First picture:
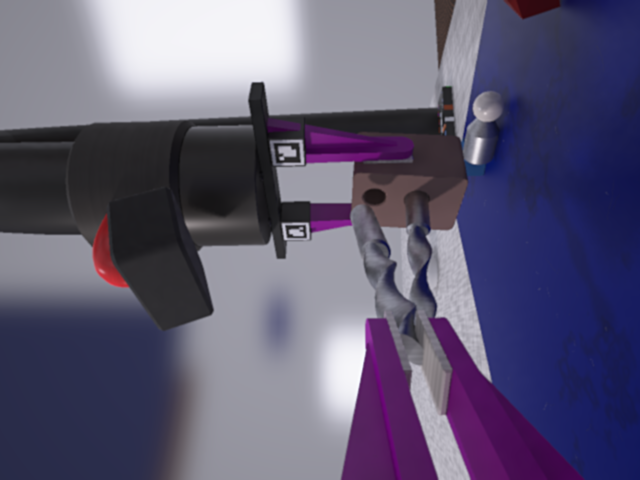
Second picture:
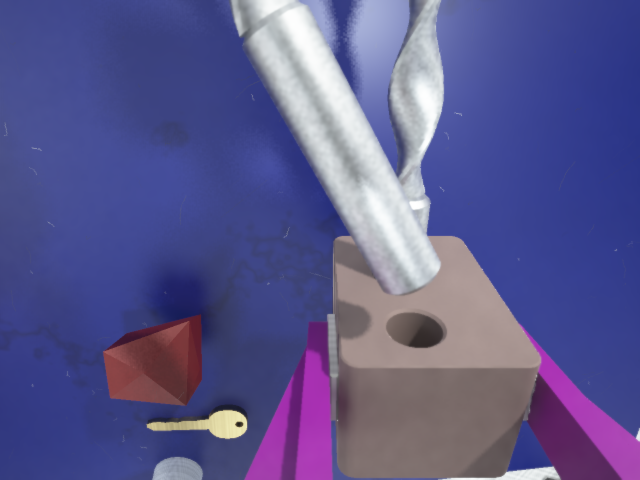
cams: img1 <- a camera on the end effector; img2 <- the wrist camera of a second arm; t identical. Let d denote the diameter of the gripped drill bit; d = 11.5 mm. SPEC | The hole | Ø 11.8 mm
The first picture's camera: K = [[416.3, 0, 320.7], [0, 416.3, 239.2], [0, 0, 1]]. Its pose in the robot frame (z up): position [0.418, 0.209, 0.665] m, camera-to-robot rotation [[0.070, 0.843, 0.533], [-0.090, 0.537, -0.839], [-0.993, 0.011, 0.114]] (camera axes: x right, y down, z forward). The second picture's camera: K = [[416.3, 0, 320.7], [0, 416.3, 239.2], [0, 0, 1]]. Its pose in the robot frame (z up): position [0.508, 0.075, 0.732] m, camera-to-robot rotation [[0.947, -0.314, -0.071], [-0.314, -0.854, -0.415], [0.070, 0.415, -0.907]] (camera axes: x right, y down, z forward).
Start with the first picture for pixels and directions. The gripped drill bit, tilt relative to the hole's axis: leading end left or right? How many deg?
left, 7.7°
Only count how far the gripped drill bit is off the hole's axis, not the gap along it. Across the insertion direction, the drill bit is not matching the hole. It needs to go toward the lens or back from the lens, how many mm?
Back from the lens, 3.2 mm.
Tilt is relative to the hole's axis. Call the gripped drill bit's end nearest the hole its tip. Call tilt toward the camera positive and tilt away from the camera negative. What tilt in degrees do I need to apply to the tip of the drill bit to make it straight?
+29.8°
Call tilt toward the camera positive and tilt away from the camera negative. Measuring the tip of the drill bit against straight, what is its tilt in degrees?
-29.8°
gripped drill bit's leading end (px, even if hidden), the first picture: [362, 215]
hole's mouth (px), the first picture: [374, 197]
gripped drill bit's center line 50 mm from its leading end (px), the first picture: [376, 256]
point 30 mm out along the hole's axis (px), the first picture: [373, 243]
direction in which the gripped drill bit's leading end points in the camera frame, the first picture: [-0.02, -0.36, 0.93]
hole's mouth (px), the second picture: [414, 326]
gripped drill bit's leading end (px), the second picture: [412, 279]
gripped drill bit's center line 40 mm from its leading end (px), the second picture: [299, 72]
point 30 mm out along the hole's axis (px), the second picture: [431, 191]
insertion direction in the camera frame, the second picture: [0.00, 0.89, 0.45]
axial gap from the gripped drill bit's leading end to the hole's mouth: 15.4 mm
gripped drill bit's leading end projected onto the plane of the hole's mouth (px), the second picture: [405, 345]
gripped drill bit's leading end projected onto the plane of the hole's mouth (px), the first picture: [363, 192]
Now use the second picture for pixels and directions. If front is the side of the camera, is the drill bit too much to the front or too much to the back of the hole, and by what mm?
Too much to the front, 6.5 mm.
